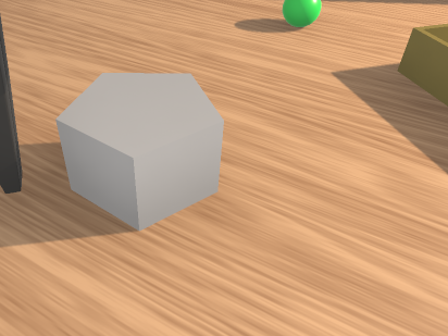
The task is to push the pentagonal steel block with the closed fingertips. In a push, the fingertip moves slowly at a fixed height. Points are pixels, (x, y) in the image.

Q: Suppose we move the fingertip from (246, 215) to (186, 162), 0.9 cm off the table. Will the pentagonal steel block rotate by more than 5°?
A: Yes.
